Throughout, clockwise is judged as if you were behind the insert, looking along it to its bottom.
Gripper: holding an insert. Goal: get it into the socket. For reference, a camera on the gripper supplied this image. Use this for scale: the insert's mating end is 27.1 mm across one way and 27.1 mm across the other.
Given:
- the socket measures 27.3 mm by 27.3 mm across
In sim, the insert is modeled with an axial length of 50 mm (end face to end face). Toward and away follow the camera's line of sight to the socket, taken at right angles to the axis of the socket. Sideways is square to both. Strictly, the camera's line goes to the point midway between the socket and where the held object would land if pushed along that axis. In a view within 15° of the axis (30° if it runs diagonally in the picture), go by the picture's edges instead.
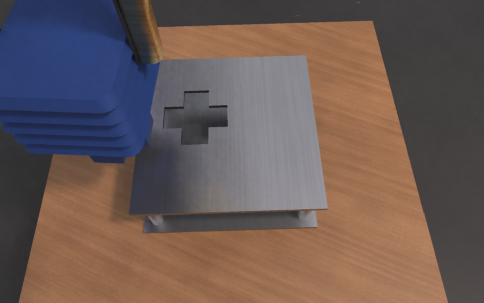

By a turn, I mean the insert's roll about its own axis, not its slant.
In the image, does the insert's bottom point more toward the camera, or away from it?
Away
